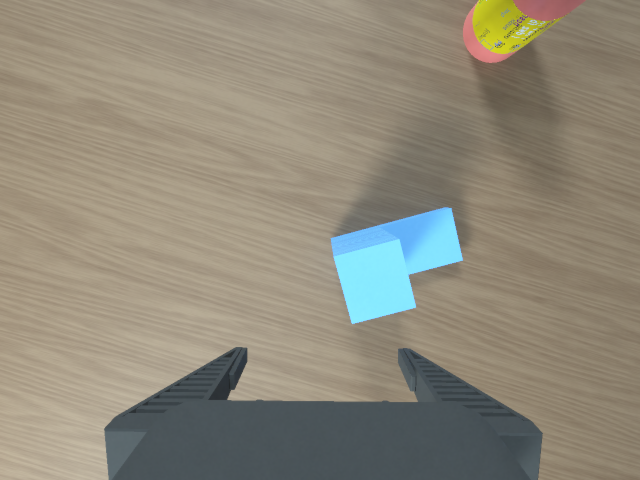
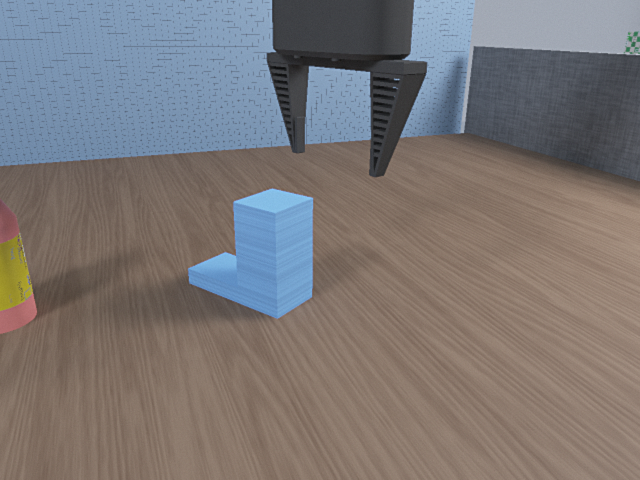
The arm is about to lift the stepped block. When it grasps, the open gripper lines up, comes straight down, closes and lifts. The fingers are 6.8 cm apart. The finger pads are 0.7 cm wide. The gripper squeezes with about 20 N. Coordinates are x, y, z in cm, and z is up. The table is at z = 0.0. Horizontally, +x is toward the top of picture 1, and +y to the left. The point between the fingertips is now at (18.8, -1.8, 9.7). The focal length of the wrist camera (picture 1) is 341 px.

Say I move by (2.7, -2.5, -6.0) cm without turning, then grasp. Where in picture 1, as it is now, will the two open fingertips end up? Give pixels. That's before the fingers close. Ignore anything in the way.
(308, 268) and (419, 268)

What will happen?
It's held firmly, and lifts cleanly.

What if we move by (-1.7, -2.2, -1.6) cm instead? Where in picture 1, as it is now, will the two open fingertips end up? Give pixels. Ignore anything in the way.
(299, 371) and (433, 372)

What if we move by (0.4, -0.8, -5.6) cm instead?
(280, 305) and (391, 306)

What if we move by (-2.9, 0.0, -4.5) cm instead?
(265, 364) and (380, 365)

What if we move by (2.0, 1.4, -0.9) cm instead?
(220, 304) and (365, 305)

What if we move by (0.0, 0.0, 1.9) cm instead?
(237, 376) and (408, 377)

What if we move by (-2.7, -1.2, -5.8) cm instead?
(288, 351) and (396, 352)

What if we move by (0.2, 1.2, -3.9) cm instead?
(240, 318) and (360, 319)

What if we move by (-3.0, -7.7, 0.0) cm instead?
(415, 416) and (562, 418)
